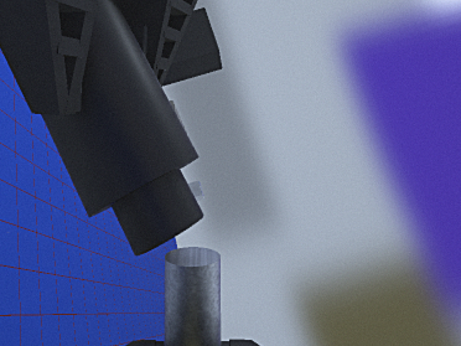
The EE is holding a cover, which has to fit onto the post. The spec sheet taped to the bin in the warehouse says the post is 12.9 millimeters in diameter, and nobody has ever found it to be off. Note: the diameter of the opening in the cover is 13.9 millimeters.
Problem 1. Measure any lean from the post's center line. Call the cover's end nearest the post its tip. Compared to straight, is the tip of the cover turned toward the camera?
Yes
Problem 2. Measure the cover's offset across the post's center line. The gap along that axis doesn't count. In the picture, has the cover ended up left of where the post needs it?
Yes
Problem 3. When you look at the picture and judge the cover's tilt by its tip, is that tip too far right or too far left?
The tip is too far right.
